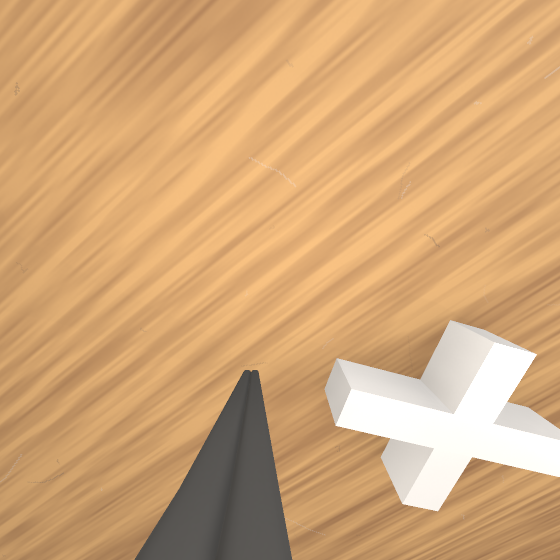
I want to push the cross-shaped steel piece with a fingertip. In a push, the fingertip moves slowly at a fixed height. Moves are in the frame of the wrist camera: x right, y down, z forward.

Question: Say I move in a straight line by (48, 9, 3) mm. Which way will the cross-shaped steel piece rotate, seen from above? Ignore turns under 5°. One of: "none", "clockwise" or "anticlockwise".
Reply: none

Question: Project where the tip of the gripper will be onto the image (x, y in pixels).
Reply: (365, 399)

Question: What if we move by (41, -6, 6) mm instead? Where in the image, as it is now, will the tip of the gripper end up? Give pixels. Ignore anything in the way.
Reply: (347, 361)
